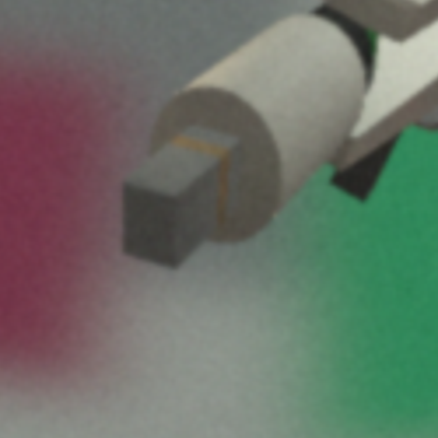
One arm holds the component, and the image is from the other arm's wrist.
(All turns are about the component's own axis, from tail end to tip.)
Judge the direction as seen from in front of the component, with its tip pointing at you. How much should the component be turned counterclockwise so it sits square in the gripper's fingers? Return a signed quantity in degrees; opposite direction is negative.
-18
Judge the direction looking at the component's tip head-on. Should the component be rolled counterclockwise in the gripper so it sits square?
no
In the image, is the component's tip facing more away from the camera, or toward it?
toward
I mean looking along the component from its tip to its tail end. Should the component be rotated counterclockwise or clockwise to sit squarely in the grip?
clockwise
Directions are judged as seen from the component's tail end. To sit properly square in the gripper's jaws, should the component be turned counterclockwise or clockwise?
counterclockwise
